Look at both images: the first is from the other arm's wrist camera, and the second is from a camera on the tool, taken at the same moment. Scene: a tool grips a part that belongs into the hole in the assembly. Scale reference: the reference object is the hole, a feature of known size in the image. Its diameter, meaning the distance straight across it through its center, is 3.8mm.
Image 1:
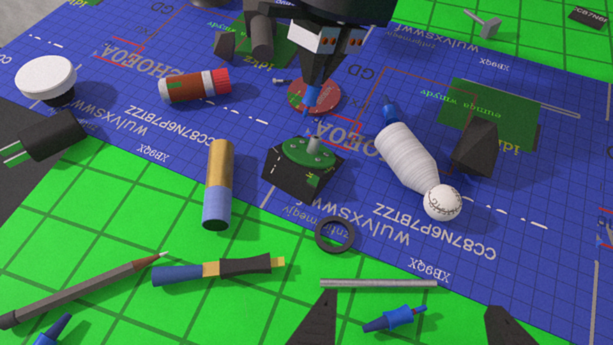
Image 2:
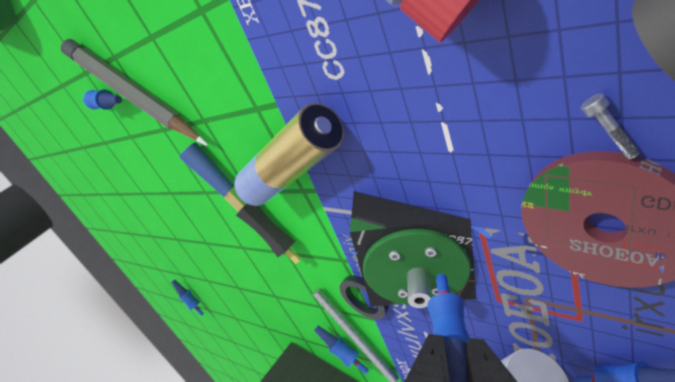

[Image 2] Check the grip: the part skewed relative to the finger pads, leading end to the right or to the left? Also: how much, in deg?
Left, 3°
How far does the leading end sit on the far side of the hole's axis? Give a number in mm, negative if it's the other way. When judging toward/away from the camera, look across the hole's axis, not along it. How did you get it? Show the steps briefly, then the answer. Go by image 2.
Image 2: leading end at (441, 276), hole at (419, 300)
Image 1: leading end at (303, 117), hole at (316, 137)
Let g be the gap along the axis, d the offset away from image 2's camera, and s the offset to the right in image 2
s ≈ 7.9 mm
In image 2 it looks -7.4 mm out along the axis: 0.78 g + 0.63 d - 0.02 s = -7.4
In image 1 it looks -13.5 mm across the axis (right is positive): 0.91 d + 0.41 s = -13.5
Solving: g = 5.6 mm, d = -18.4 mm
=> -18.4
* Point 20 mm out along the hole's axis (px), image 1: (325, 111)
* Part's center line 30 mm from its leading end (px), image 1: (317, 78)
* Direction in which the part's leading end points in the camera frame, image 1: [-0.32, 0.83, 0.46]
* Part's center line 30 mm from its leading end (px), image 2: (454, 361)
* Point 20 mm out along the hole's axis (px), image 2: (422, 350)
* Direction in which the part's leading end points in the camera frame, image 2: [0.05, -0.63, 0.77]
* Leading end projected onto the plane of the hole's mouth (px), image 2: (439, 263)
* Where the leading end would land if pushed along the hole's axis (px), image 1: (301, 123)
